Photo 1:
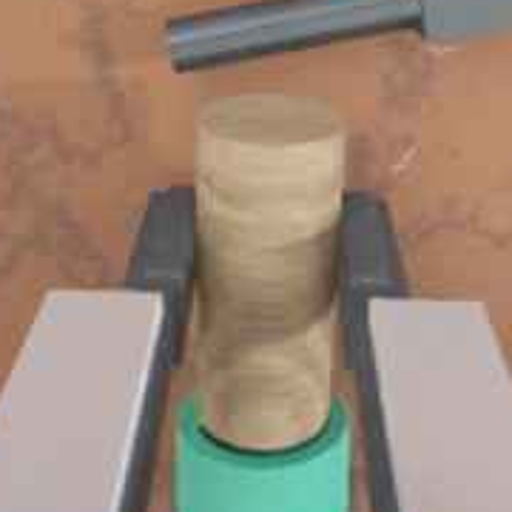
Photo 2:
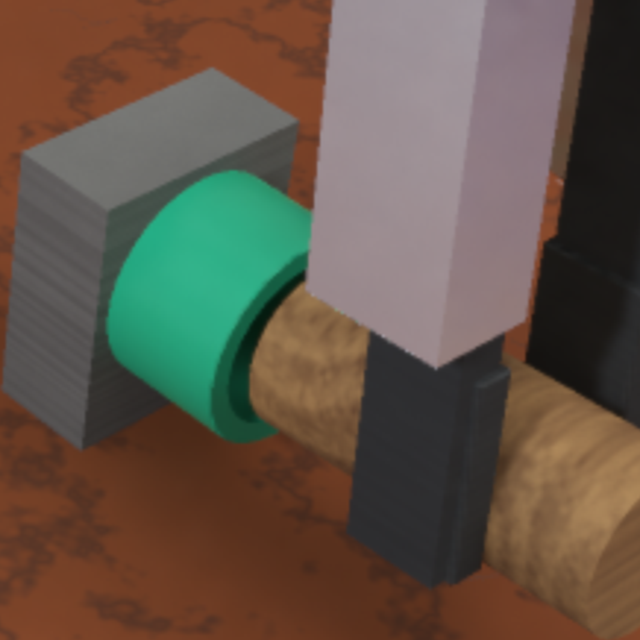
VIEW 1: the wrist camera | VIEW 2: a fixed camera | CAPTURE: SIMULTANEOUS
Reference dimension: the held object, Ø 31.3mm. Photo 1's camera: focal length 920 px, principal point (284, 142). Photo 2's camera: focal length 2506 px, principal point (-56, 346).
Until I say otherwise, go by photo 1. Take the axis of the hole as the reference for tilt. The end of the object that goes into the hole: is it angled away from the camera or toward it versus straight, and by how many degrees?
Away from the camera, 5°
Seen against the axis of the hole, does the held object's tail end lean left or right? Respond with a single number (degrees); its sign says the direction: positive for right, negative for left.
1
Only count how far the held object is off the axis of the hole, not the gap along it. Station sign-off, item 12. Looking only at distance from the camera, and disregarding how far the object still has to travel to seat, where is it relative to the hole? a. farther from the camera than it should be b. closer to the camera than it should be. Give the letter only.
b
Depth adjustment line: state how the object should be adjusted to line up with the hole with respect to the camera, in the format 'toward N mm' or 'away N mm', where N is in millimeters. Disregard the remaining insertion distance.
away 2.0 mm
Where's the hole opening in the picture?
(262, 415)
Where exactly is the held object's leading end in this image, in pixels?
(262, 404)
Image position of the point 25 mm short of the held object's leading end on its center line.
(265, 315)
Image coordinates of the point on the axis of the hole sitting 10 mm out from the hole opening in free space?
(262, 379)
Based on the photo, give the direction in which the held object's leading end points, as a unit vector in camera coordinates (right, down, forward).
[-0.03, 0.93, 0.37]
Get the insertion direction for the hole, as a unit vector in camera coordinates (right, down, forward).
[-0.01, 0.96, 0.30]
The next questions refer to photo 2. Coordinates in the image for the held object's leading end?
(313, 346)
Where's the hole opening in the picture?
(294, 343)
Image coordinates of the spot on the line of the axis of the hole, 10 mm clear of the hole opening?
(335, 371)
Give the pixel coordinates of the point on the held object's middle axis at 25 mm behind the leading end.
(420, 411)
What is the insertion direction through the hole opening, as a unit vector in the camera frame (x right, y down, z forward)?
[-0.65, -0.50, 0.58]
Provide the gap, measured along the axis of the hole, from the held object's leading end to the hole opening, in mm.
4.3
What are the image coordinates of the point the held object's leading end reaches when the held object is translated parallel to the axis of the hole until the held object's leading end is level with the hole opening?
(295, 334)
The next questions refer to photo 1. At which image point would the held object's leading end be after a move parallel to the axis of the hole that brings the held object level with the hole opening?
(262, 420)
